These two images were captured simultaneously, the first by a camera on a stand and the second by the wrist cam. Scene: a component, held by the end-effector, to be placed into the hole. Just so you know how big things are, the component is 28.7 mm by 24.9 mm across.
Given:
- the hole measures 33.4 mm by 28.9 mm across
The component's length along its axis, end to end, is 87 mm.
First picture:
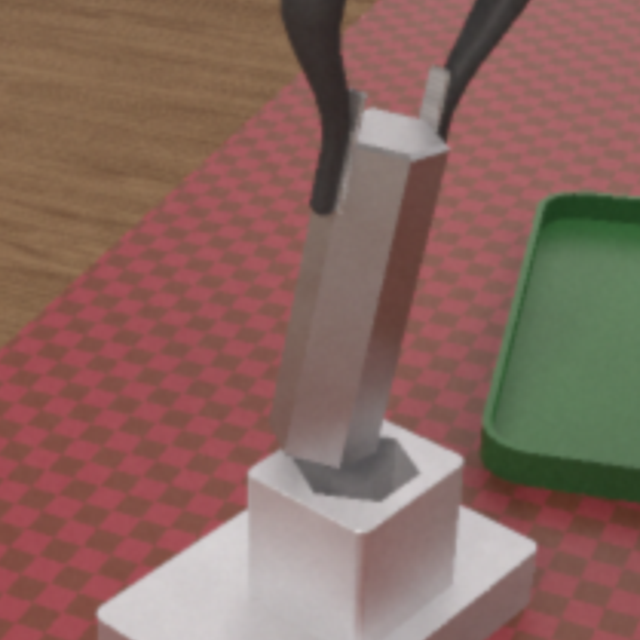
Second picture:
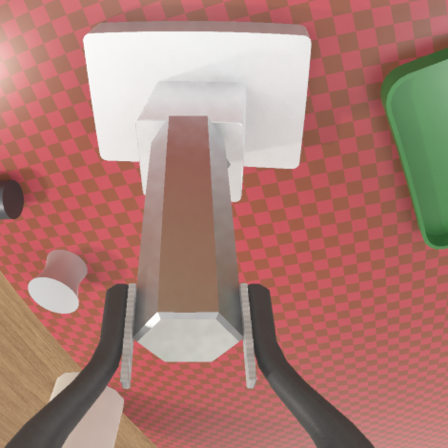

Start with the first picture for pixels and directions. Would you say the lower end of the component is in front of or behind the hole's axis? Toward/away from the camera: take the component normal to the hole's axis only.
behind
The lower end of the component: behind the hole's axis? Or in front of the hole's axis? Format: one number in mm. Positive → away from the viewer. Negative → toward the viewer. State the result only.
+7.1
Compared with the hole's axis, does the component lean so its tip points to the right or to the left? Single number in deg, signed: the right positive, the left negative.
-9
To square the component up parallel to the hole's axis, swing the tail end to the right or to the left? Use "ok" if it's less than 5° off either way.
left
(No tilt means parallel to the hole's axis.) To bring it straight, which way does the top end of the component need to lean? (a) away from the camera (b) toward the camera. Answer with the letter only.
b
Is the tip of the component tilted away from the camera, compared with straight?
No
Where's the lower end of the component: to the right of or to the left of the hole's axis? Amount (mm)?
9.2 mm left
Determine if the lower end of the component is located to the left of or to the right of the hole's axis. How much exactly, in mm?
9.2 mm left
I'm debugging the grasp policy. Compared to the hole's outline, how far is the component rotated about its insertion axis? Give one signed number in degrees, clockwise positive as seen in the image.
3°
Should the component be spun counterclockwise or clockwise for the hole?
Counterclockwise
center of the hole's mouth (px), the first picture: [355, 465]
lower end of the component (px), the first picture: [320, 440]
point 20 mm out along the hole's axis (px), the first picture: [358, 400]
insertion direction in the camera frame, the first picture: [0.05, 0.84, 0.54]
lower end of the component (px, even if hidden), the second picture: [188, 140]
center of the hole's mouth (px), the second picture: [190, 162]
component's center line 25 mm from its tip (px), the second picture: [187, 182]
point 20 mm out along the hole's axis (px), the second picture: [182, 191]
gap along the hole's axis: 2.3 mm
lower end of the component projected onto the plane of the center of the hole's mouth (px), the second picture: [188, 138]
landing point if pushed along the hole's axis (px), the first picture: [320, 447]
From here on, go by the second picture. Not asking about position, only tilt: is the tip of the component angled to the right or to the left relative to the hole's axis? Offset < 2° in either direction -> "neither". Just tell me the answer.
left
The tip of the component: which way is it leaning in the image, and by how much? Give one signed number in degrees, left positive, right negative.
9°
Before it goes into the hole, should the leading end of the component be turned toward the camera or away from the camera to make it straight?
away
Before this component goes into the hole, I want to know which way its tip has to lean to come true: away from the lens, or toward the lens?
Away from the lens
